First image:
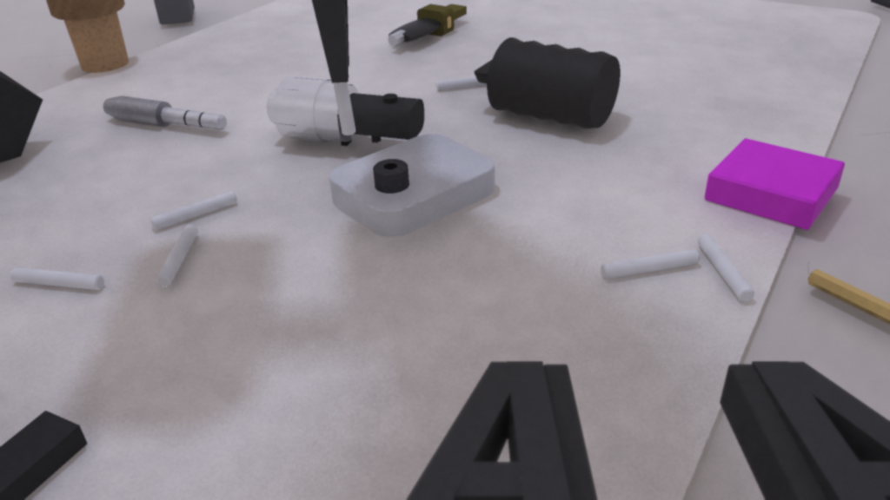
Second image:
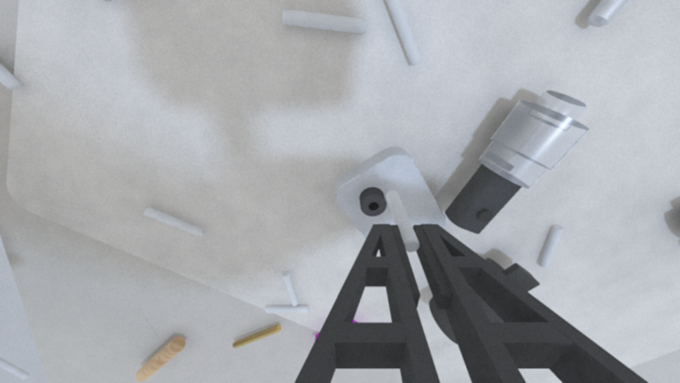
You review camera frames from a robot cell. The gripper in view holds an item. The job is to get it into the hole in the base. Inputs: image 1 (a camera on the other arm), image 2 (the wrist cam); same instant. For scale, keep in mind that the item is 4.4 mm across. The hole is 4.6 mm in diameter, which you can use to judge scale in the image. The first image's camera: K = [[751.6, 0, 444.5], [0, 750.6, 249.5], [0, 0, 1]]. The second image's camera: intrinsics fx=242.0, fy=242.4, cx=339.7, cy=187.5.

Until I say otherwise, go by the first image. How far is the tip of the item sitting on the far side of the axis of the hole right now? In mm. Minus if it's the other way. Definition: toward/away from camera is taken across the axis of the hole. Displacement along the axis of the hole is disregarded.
5.1
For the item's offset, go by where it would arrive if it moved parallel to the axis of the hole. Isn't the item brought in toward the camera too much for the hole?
No
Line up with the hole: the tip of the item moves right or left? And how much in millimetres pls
Right, 12.1 mm
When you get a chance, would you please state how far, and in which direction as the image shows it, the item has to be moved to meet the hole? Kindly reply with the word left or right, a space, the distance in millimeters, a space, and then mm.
right 12.1 mm
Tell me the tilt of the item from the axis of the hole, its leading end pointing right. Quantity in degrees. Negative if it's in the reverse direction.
2.9
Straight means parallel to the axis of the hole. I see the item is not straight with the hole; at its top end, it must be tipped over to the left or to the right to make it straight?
It must be tipped to the right.
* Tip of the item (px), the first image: (349, 133)
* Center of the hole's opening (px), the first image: (390, 166)
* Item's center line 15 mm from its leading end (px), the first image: (341, 89)
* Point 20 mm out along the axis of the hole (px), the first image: (385, 109)
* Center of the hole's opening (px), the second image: (373, 206)
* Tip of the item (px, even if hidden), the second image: (391, 194)
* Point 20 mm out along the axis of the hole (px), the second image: (380, 237)
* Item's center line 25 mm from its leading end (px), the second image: (408, 237)
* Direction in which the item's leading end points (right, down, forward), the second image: [0.01, -0.45, 0.89]
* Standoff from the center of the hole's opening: 10.7 mm
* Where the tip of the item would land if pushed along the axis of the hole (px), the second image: (387, 181)
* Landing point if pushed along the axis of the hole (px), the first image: (352, 162)
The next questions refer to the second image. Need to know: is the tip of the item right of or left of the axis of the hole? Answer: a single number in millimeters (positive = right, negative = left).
8.1
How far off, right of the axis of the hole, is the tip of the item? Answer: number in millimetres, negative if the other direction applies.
8.1
